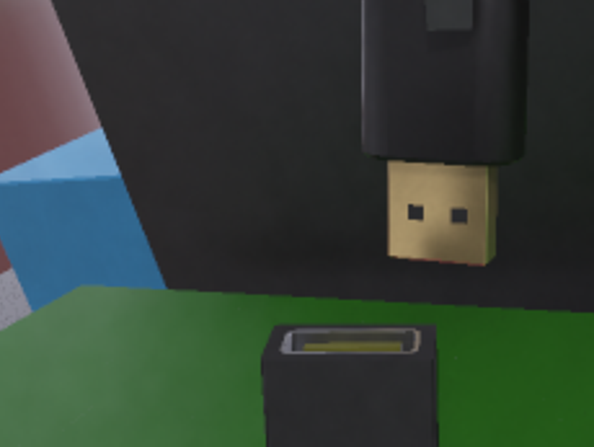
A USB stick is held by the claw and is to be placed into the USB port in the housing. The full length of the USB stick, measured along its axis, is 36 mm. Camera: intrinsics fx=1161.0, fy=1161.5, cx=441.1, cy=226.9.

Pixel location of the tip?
(442, 257)
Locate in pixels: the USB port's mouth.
(351, 341)
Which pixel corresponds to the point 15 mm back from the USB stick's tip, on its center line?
(443, 131)
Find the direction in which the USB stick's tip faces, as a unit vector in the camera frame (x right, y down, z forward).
[-0.01, 0.98, 0.22]
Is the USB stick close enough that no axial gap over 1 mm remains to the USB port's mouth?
Yes
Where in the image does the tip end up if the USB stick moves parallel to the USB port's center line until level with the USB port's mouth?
(442, 260)
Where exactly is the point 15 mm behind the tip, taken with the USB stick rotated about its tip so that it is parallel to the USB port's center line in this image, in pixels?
(440, 133)
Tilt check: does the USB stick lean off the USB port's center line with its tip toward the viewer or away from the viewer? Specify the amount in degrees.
4 degrees toward
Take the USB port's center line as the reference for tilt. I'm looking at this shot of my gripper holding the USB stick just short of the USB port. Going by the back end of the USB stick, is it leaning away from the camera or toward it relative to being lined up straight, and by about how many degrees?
Away from the camera, 4°
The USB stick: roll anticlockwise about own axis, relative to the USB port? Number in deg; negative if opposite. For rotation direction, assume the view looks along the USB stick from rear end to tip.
-16
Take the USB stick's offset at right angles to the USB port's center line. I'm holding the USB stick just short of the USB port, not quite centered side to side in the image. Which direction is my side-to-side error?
Rightward.
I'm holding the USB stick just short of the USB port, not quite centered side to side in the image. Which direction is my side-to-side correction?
Leftward.
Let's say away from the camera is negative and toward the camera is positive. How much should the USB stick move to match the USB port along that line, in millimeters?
+24 mm
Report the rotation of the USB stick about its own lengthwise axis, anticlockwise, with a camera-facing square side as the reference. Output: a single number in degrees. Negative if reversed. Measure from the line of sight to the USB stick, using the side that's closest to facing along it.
-17
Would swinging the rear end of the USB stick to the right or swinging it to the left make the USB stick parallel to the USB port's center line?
Left
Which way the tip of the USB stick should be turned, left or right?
It should be turned to the right.
